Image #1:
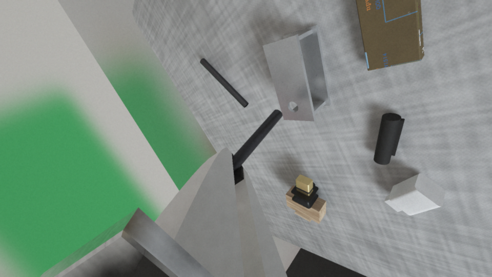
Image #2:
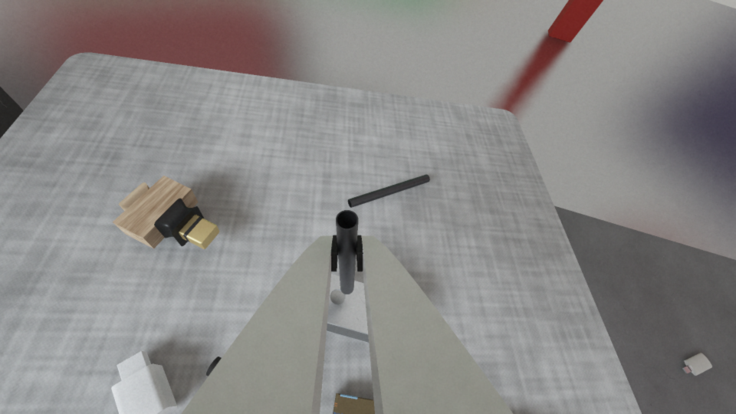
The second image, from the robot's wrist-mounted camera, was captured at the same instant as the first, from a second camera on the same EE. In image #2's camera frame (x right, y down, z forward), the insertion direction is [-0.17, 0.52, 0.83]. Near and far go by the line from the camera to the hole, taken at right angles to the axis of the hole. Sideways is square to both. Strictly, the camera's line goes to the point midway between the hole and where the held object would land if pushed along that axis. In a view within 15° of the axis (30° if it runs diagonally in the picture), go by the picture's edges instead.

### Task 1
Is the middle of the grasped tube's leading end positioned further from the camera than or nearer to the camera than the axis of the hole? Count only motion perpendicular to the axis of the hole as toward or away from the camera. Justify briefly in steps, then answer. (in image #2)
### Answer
Image #2: tip at (347, 287), hole at (337, 296)
Image #1: tip at (277, 113), hole at (292, 107)
Let g be the gap along the axis, d the offset away from image #2's camera, and s the offset to the right in image #2
s ≈ 3.3 mm
In image #2 it looks 7.3 mm out along the axis: 0.27 g + 0.96 d - 0.03 s = 7.3
In image #1 it looks 12.7 mm out along the axis: 0.67 g + 0.55 d - 0.49 s = 12.7
Solving: g = 19.6 mm, d = 2.2 mm
So: further

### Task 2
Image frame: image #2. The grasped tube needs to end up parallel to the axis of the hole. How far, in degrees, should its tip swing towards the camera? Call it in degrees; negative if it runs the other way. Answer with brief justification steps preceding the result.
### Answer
Tip at (347, 287)
50 mm back along its center line: (347, 259)
If it were straight, that would be at (360, 258)
The difference has a component of 5.7 px nearer to the camera
At about 1.88 px/mm, that's 5.7 / 1.88 = 3.0 mm
Its rear end leans asin(3.0 / 50) = 3° that way, so its tip points further from the camera
So: 3

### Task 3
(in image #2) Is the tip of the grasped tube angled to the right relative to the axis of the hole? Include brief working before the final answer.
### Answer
Tip at (347, 287)
50 mm back along its center line: (347, 259)
If it were straight, that would be at (360, 258)
The difference has a component of 12.2 px to the left
At about 2.01 px/mm, that's 12.2 / 2.01 = 6.1 mm
Its rear end leans asin(6.1 / 50) = 7° that way, so its tip points to the right
So: yes

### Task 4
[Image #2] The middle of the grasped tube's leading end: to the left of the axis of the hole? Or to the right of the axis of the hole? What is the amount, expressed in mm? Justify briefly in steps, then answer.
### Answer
Tip at (347, 287), hole at (337, 296)
Gap along the axis ≈ 19.5 mm
Pushed straight in, it lands at (343, 295)
Its miss has a component of 4.7 px to the right
Scale that way ≈ 1.45 px/mm
Offset = 4.7 / 1.45 = 3.2 mm
So: 3.2 mm right
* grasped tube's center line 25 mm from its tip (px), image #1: (261, 132)
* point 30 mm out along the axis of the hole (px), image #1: (273, 123)
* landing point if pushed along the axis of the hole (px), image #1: (290, 103)
